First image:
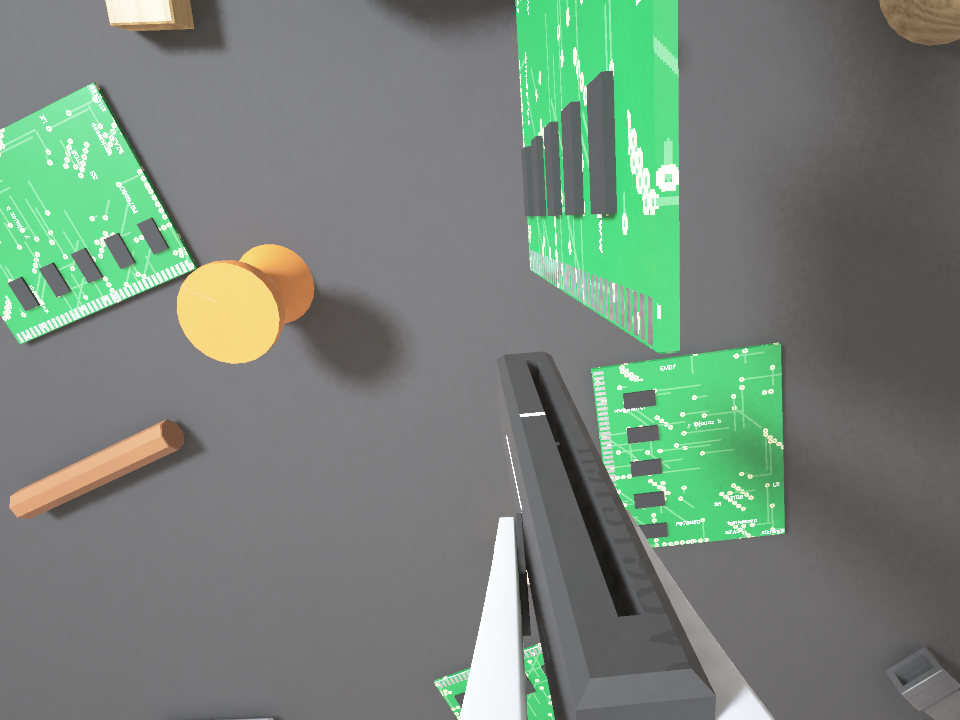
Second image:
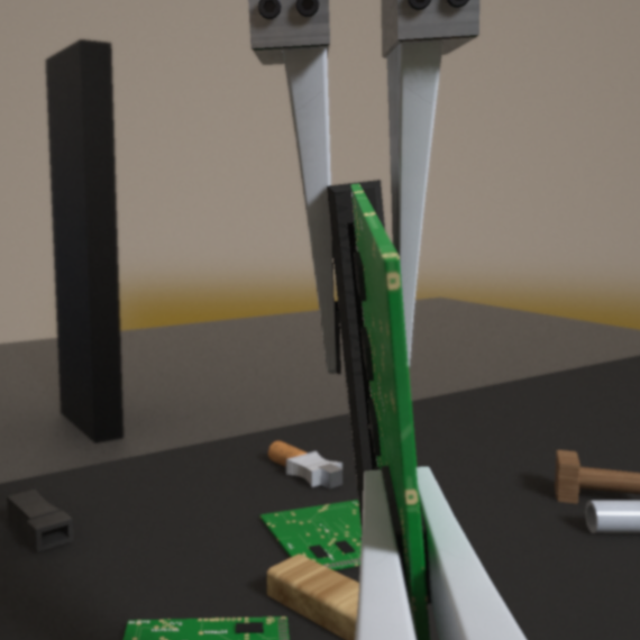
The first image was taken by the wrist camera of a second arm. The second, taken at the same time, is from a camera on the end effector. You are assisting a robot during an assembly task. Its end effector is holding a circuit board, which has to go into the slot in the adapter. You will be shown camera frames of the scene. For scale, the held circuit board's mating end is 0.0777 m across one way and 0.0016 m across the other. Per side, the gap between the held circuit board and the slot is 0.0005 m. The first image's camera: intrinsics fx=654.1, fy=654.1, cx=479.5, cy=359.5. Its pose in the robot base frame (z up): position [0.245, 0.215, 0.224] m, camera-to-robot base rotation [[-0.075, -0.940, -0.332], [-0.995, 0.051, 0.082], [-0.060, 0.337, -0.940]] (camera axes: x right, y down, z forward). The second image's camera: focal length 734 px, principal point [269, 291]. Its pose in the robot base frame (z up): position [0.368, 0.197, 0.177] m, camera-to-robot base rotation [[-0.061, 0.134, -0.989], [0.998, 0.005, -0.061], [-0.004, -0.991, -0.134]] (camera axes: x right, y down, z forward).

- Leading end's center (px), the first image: [571, 293]
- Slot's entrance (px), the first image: [563, 440]
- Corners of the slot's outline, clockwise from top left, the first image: [526, 361], [538, 360], [642, 609], [616, 611]
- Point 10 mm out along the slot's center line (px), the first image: [561, 381]
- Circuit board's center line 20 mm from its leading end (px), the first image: [564, 131]
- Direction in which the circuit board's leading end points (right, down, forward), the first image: [0.07, 0.97, 0.21]
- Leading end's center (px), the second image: [373, 378]
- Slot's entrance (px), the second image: [369, 389]
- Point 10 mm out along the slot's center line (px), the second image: [372, 401]
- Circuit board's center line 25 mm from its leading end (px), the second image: [385, 434]
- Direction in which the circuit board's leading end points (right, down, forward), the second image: [0.06, -0.26, 0.97]
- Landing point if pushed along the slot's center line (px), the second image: [364, 350]
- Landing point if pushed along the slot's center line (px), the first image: [576, 469]

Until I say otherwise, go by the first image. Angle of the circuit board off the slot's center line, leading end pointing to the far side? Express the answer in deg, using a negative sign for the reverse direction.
-7

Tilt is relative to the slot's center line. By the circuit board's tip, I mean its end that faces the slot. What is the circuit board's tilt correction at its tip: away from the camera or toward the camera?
The tip needs 7° away from the camera.

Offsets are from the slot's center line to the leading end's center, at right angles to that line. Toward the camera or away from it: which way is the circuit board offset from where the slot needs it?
Toward

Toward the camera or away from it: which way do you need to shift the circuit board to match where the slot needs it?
Away

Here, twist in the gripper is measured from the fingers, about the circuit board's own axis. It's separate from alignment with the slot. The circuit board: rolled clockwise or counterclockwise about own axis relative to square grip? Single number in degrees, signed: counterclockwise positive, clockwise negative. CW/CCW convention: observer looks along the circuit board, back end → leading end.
1

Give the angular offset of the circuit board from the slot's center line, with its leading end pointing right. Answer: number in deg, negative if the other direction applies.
1

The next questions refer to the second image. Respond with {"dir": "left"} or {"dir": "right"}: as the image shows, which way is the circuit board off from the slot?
{"dir": "left"}

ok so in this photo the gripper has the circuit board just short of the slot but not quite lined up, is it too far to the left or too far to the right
too far to the left
